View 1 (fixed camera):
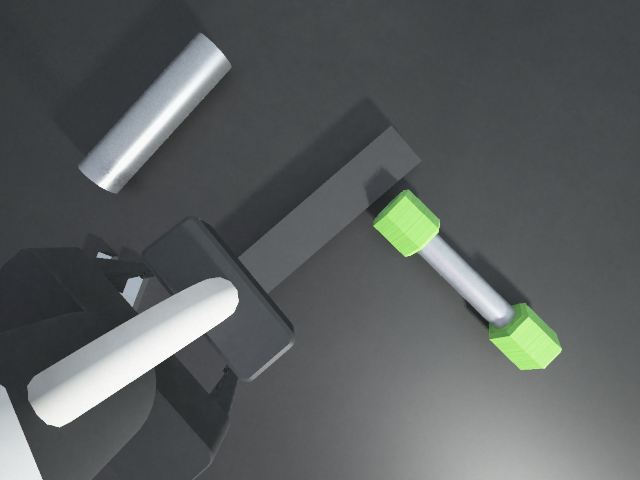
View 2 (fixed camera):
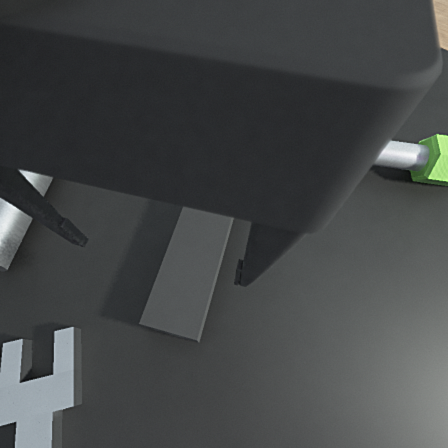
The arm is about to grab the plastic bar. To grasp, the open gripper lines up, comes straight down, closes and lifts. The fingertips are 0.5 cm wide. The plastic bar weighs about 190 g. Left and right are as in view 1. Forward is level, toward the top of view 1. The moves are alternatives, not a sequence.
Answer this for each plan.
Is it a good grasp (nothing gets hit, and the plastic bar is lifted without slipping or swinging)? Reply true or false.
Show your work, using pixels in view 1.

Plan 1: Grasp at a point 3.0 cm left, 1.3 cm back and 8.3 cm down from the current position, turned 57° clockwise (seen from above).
Open fingertips: (183, 350) and (206, 270)
Their height above the table: 1.0 cm
Way in: clear.
The fingers overlap it by 1.1 cm from their tips.
They only catch its edge, so the first finger pushes it aside.
Answer: false

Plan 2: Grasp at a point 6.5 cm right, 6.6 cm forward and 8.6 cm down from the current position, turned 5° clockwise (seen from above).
Open fingertips: (273, 192) and (322, 259)
Their height above the table: 0.7 cm
Way in: clear.
The fingers overlap it by 1.5 cm from their tips.
Width at the pads: 4.1 cm
Once gripped, the pads press on it head-on.
Weight: about 190 g
Center of mass: (305, 231), 0.3 cm horizontally from the middle of where it's gripped
The pads can hold that.
Answer: true
